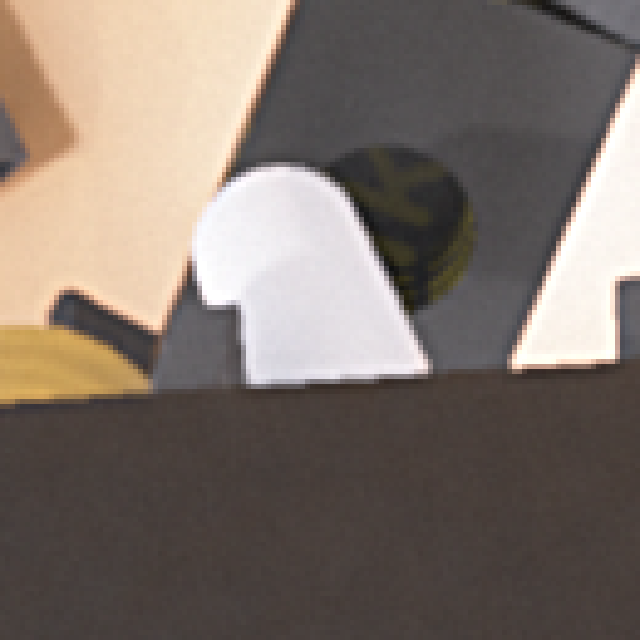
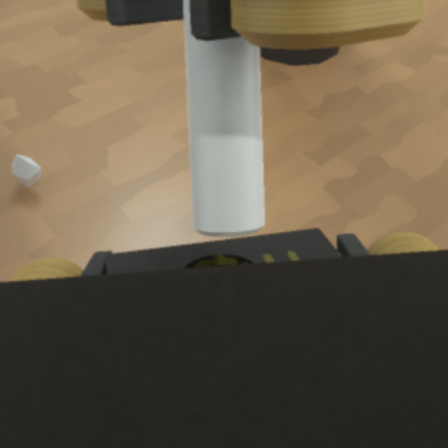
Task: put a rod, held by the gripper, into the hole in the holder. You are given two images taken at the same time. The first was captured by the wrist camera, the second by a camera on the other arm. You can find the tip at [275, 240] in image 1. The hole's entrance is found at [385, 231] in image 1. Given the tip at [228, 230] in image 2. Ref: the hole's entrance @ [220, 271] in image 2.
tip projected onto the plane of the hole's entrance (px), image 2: [231, 294]
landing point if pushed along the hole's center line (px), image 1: [283, 197]

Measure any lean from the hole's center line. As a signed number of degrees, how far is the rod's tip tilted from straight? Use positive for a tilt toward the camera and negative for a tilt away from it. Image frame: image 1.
+6.3°

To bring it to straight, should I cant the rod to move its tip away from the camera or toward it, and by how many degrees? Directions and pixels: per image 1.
Tip away from the camera, 6.3°
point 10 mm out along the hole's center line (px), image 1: [384, 294]

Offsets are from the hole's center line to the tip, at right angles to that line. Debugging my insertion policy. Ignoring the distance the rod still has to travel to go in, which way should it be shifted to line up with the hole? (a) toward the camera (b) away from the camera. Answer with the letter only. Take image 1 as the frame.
b

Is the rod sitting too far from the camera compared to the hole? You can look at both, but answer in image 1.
No
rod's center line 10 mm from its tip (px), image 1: [312, 336]

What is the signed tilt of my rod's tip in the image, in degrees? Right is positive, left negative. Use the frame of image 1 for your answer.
-12.2°
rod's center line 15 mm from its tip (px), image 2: [223, 81]

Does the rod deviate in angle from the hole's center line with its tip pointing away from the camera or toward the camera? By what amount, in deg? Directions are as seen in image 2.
toward, 13.7 degrees

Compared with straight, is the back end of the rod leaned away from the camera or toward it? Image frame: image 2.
Away from the camera
